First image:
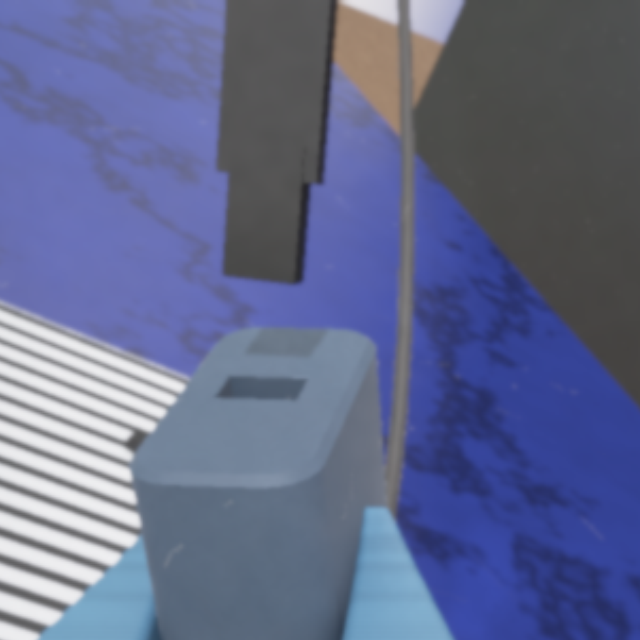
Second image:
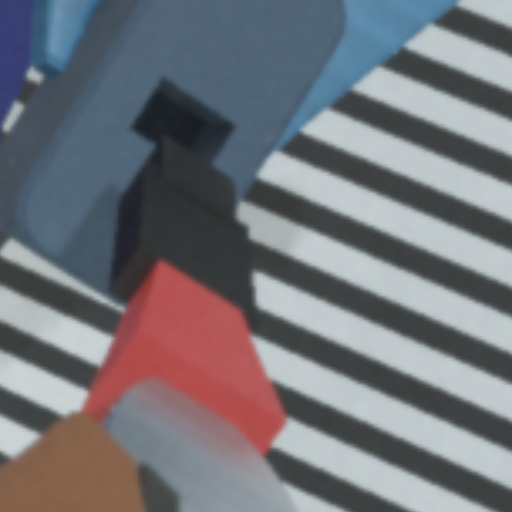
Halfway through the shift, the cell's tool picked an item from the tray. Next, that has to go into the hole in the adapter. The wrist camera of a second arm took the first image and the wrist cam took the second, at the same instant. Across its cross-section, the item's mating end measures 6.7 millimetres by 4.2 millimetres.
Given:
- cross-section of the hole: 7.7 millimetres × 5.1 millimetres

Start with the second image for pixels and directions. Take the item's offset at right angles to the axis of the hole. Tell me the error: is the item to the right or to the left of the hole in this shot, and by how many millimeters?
To the left, 2.3 millimeters

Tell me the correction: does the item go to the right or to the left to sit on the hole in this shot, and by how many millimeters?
To the right, 2.3 millimeters

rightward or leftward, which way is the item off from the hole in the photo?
leftward

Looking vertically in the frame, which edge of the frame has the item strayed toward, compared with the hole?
The bottom edge

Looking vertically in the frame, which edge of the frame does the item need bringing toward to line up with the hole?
The top edge

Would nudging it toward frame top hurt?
No

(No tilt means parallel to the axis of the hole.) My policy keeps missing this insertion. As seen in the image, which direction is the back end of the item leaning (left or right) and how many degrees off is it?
Left, 15 degrees

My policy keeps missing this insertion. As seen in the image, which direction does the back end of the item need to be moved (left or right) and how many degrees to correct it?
Right, 15 degrees

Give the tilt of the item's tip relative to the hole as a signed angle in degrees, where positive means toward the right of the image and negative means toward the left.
+15°

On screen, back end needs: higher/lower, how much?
Higher, 12°
